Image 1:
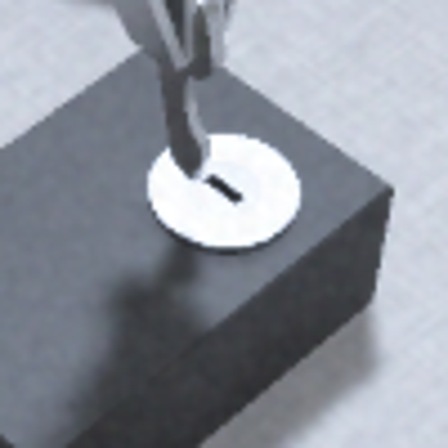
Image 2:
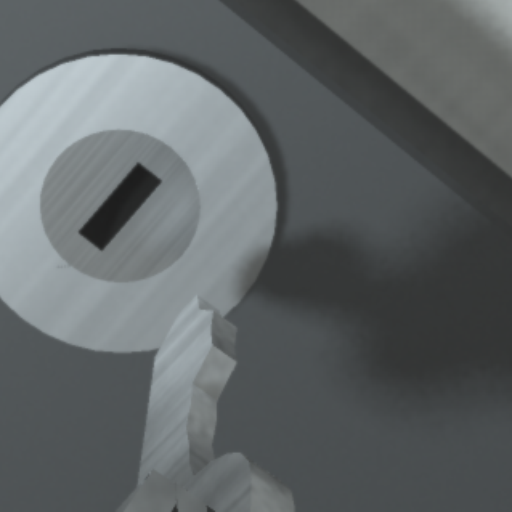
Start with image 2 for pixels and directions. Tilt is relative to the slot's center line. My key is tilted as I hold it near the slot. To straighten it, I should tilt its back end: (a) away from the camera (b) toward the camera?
b
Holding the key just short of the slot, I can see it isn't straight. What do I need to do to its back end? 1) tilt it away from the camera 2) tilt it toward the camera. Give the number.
2
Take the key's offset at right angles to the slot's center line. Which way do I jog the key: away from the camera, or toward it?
toward
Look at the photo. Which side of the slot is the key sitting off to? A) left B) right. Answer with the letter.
B
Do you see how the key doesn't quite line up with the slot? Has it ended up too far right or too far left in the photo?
It's ended up too far right.
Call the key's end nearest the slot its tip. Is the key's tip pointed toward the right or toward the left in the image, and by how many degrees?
Toward the right, 3°
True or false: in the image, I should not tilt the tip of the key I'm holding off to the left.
False
